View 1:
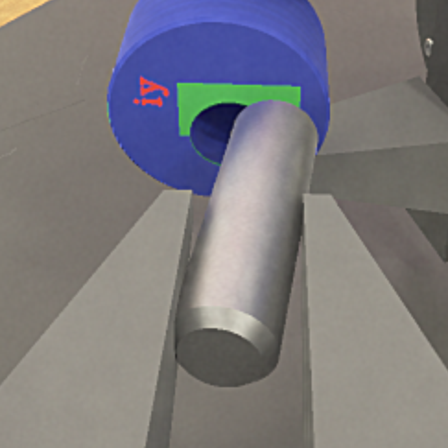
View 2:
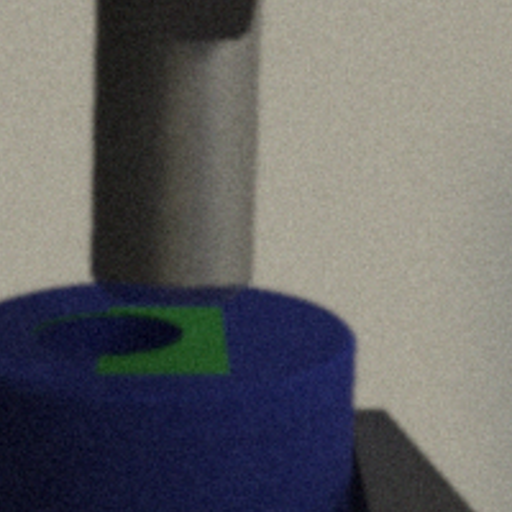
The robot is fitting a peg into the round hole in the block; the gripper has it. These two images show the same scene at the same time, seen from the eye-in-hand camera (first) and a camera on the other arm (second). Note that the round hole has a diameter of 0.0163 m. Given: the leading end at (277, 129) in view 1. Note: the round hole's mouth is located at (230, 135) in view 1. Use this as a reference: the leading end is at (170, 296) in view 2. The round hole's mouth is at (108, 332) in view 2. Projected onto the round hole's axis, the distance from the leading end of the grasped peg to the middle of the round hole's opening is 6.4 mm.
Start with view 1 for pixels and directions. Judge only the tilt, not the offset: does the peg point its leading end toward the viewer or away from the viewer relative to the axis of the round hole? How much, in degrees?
away, 1°
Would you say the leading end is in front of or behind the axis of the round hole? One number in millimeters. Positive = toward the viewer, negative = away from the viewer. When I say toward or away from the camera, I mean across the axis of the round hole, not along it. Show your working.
View 1: leading end at (277, 129), round hole at (230, 135)
View 2: leading end at (170, 296), round hole at (108, 332)
Let g be the gap along the axis, d the offset away from view 1's camera, and s the offset to the right in view 1
s ≈ 9.0 mm
In view 1 it looks -1.9 mm out along the axis: 0.61 g + 0.79 d - 0.03 s = -1.9
In view 2 it looks 3.4 mm out along the axis: 0.96 g + 0.03 d - 0.29 s = 3.4
Solving: g = 6.5 mm, d = -7.1 mm
Answer: 7.1
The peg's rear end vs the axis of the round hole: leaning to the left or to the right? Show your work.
Leading end at (277, 129)
50 mm back along its center line: (225, 335)
If it were straight, that would be at (273, 346)
The difference has a component of 48.8 px to the left
At about 7.19 px/mm, that's 48.8 / 7.19 = 6.8 mm
Its rear end leans asin(6.8 / 50) = 8° that way, so its leading end points to the right
Answer: left
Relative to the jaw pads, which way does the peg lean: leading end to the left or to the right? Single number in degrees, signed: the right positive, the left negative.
8
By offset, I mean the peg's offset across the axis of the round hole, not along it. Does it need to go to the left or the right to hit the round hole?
left
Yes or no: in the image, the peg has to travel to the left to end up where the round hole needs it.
Yes
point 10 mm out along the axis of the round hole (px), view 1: (227, 167)
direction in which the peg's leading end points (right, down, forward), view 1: [0.15, -0.55, 0.82]
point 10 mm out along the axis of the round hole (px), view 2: (106, 241)
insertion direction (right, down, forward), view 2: [0.00, 0.97, 0.25]
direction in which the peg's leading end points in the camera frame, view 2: [-0.03, 0.99, 0.11]
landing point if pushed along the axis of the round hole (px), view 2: (170, 359)
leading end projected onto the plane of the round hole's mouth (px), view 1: (277, 109)
